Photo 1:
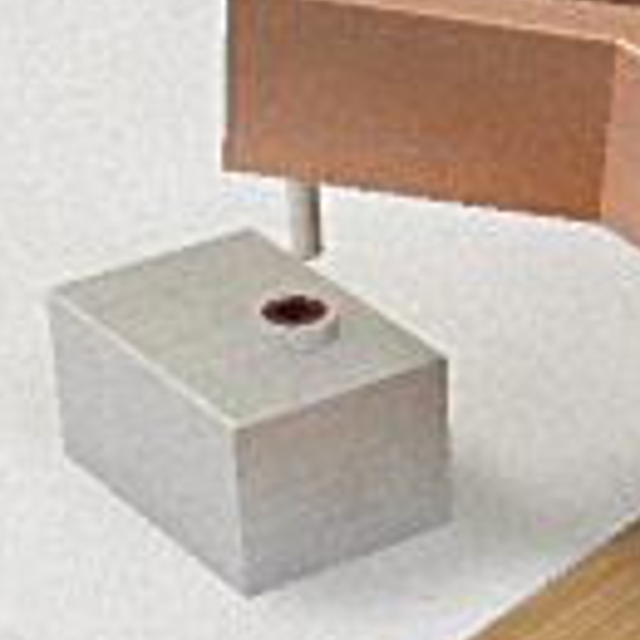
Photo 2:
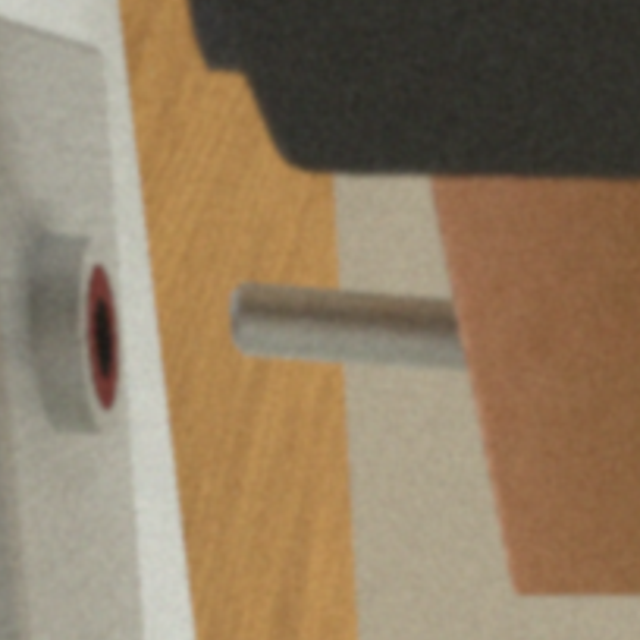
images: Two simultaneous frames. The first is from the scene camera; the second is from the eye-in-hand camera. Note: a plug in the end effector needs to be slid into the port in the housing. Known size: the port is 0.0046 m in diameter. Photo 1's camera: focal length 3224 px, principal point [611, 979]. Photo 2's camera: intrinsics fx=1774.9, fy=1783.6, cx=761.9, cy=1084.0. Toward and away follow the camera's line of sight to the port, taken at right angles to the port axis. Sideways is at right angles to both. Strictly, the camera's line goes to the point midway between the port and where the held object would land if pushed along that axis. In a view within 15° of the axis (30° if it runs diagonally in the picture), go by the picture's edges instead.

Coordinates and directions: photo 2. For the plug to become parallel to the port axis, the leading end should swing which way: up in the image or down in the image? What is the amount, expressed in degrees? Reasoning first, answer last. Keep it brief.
Leading end at [233, 318]
10 mm back along its center line: [406, 331]
If it were straight, that would be at [406, 332]
The difference has a component of 0.4 px up in the image
At about 18.29 px/mm, that's 0.4 / 18.29 = 0.0 mm
Its back end leans asin(0.0 / 10) = 0° that way
Answer: 0°
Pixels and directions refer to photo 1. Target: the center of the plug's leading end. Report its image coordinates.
[307, 255]
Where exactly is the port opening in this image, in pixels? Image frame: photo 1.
[294, 311]
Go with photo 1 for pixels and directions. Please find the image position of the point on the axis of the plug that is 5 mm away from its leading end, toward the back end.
[304, 217]
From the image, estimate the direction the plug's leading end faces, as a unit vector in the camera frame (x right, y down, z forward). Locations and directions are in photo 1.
[0.01, 0.78, 0.63]
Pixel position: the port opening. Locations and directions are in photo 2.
[102, 338]
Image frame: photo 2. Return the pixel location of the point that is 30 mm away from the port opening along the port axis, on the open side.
[610, 378]
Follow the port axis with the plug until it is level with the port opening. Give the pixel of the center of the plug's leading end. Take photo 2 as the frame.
[95, 307]
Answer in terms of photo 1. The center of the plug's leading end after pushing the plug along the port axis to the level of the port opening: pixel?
[311, 313]
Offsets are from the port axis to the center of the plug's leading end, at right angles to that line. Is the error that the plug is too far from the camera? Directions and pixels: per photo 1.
No
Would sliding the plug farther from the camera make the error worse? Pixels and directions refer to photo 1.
No
